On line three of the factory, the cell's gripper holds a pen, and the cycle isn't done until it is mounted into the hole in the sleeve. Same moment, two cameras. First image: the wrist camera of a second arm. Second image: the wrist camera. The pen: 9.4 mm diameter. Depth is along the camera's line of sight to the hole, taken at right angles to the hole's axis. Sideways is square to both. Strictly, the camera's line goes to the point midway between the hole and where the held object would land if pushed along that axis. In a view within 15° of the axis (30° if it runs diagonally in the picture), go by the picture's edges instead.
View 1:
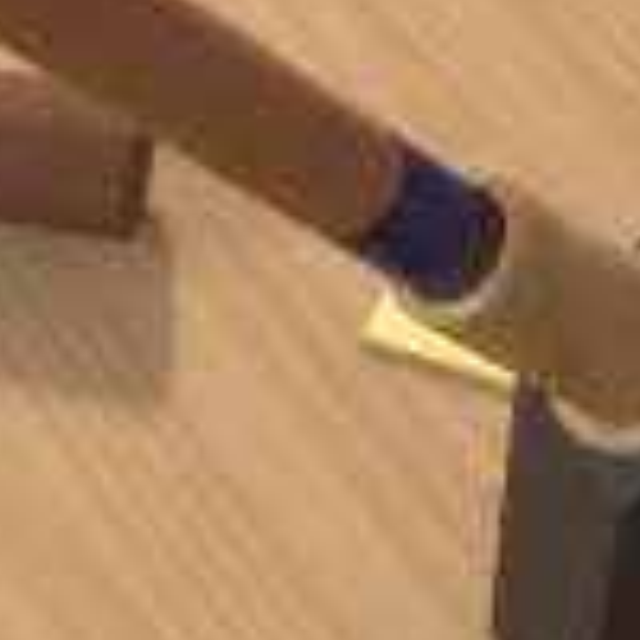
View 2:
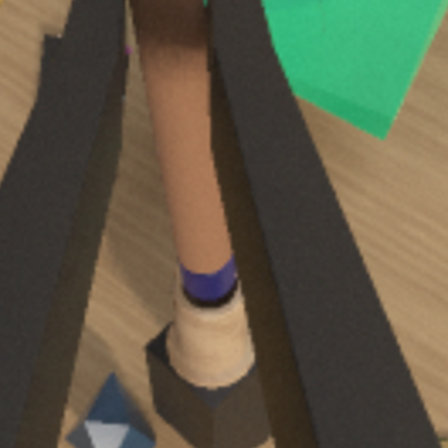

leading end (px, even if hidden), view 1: (429, 229)
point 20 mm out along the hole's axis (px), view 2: (207, 230)
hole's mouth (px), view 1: (451, 242)
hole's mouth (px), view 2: (209, 284)
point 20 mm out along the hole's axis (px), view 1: (289, 148)
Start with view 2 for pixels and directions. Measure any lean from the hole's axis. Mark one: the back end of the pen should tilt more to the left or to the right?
right
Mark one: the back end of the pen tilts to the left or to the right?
left
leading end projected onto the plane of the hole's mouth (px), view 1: (451, 242)
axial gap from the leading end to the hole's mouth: 2.9 mm
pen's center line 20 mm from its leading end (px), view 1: (275, 133)
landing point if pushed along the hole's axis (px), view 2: (209, 284)
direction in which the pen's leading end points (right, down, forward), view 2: [0.03, 0.60, 0.80]
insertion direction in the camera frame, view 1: [0.62, 0.37, 0.69]
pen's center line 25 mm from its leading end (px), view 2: (198, 207)
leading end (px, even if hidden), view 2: (208, 276)
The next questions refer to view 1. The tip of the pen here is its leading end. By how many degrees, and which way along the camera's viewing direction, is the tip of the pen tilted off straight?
3° away from the camera
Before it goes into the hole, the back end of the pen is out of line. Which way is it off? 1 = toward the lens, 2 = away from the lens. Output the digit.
1
